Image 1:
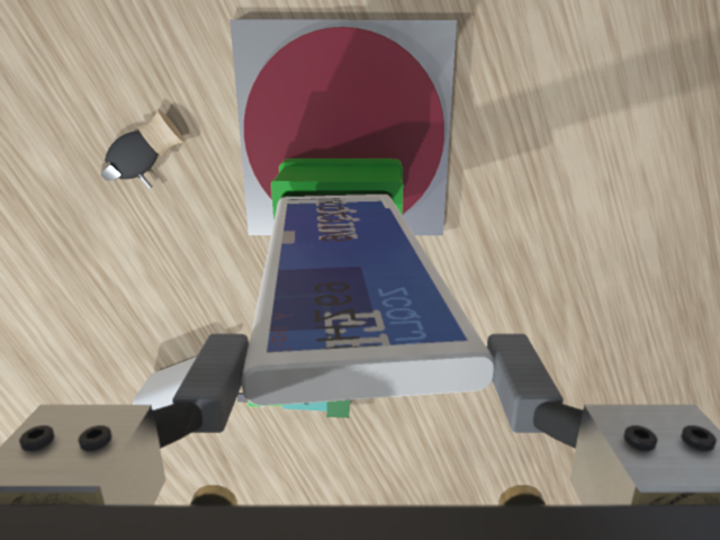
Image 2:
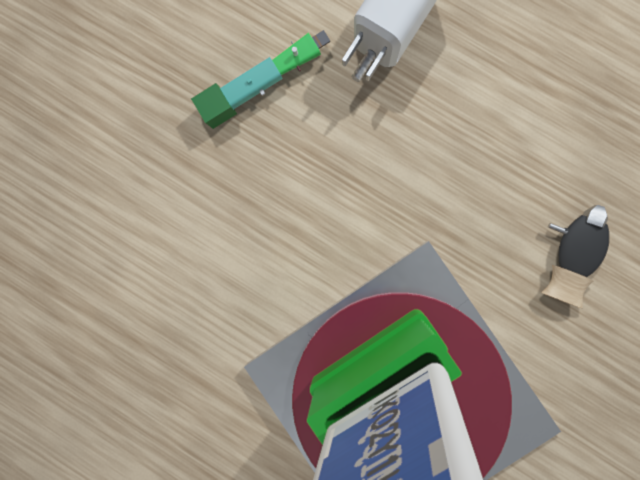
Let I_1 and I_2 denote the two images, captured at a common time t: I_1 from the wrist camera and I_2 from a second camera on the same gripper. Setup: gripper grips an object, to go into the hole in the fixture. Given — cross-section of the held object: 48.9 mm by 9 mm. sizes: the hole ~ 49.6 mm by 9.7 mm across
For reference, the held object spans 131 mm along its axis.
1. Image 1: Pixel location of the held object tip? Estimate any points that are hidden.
(335, 205)

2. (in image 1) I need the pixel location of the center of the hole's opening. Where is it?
(337, 201)

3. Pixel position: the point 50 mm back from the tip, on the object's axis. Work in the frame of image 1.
(343, 243)

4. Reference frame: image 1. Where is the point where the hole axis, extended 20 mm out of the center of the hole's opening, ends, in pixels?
(334, 214)

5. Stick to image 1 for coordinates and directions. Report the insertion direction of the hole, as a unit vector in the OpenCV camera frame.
[0.00, -0.37, 0.93]

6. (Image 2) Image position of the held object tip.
(386, 405)

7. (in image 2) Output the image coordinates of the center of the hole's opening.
(383, 397)

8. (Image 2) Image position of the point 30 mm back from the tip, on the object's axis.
(385, 451)

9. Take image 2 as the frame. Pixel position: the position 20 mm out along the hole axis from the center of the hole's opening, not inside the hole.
(387, 418)

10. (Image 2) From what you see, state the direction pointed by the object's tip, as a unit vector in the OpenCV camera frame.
[0.14, -0.07, 0.99]

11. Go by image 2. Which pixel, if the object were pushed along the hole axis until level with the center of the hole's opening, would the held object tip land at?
(384, 397)

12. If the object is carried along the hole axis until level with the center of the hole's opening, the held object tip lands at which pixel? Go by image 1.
(336, 200)

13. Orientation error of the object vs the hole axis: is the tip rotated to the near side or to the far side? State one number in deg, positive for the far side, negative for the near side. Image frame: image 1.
2

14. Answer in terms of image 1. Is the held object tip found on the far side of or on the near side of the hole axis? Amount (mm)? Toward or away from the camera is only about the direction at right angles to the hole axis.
near side, 0.3 mm

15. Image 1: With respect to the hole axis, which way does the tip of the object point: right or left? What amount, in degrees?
left, 6°

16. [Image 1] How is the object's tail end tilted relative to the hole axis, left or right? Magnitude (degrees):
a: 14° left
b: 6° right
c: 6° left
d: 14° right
b

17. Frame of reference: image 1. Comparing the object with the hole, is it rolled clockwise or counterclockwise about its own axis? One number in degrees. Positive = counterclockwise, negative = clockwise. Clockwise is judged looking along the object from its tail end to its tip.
0

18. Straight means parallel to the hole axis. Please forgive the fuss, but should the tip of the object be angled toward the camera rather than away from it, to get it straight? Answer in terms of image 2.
No

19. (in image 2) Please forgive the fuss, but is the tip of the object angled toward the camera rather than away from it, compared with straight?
Yes
